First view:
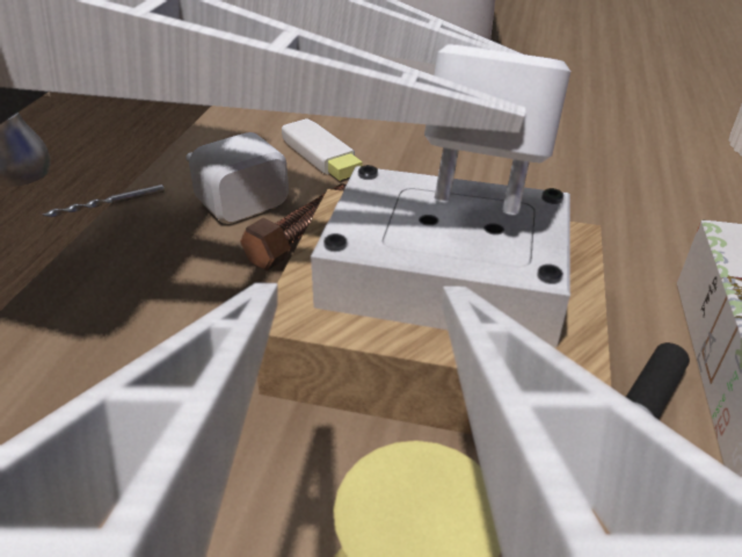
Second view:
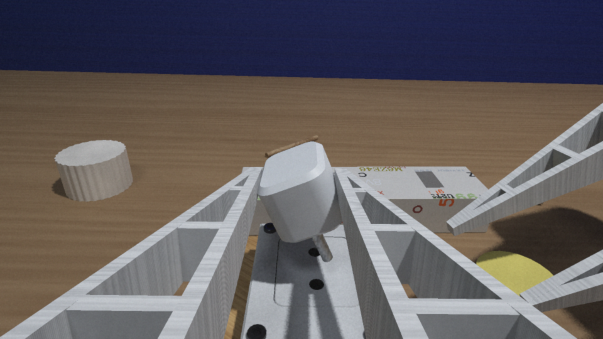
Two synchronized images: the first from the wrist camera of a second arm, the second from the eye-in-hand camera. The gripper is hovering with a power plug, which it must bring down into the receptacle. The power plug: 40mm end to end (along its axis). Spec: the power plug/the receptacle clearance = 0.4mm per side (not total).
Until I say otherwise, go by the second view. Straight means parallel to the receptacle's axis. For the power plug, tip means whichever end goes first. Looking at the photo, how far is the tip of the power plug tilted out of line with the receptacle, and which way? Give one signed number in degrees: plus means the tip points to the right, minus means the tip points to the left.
23.2°
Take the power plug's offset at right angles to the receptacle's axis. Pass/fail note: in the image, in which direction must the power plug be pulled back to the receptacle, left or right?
Left
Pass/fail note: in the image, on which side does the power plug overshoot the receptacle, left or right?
Right
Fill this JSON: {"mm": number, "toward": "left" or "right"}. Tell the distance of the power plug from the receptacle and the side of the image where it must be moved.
{"mm": 4.1, "toward": "left"}
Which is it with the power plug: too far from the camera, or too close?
Too far from the camera, 4.0 mm.
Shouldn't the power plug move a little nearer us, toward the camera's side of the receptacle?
Yes
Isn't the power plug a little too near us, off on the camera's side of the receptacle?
No
